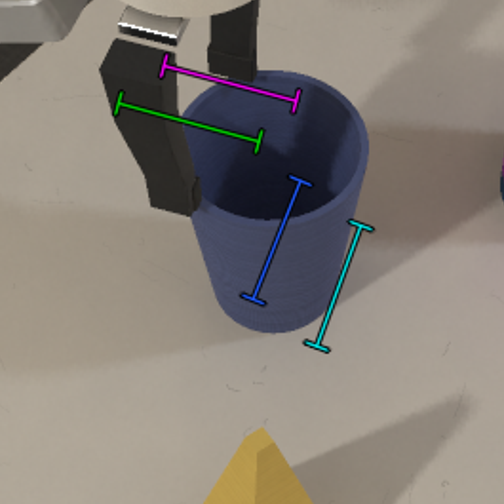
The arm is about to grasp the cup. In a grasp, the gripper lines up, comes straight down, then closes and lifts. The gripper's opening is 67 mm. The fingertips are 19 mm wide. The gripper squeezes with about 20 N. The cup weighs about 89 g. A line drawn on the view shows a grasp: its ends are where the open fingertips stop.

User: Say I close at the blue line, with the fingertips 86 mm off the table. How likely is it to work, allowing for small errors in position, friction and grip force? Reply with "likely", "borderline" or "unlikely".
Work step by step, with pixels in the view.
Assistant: Open fingertips: (253, 299) and (300, 180)
Way in: clear.
The fingers overlap it by 24 mm from their tips.
Width at the pads: 11 mm
Once gripped, the pads press on it about 10° from head-on.
Weight: about 89 g
Center of mass: (272, 220), 40 mm horizontally from the middle of where it's gripped
The pads can hold that.
Answer: likely
